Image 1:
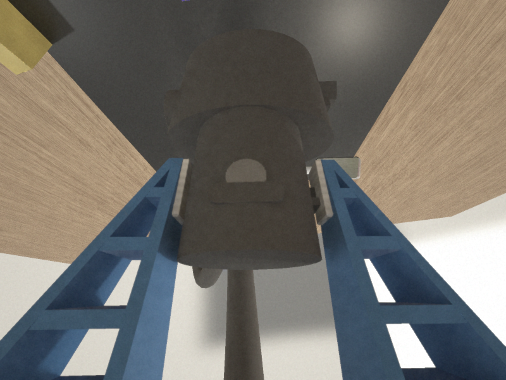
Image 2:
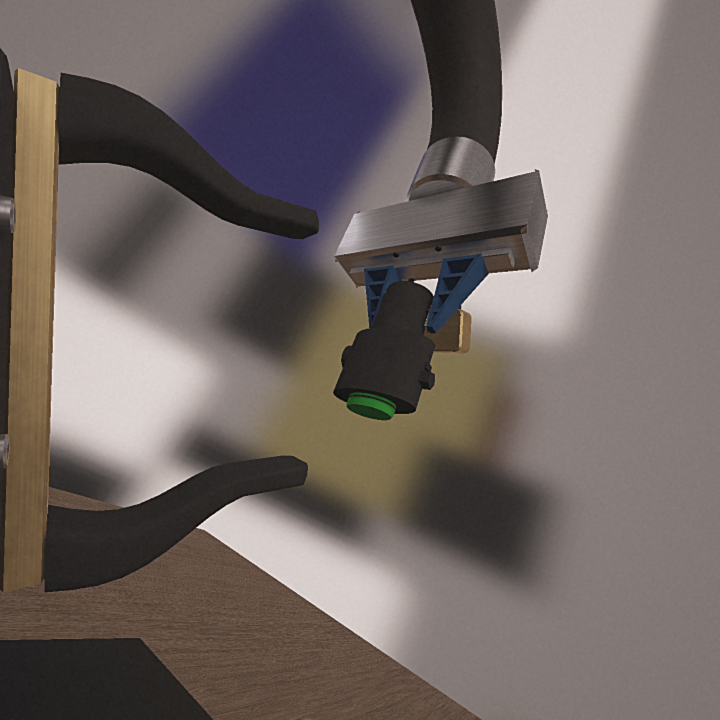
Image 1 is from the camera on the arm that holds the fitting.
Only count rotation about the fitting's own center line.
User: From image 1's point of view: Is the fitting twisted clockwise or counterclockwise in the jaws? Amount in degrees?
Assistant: Counterclockwise, 4 deg
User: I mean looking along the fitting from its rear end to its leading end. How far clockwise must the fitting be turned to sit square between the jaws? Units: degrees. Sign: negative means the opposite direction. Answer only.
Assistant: +4
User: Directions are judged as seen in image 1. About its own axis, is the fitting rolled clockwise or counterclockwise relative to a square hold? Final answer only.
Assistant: Counterclockwise
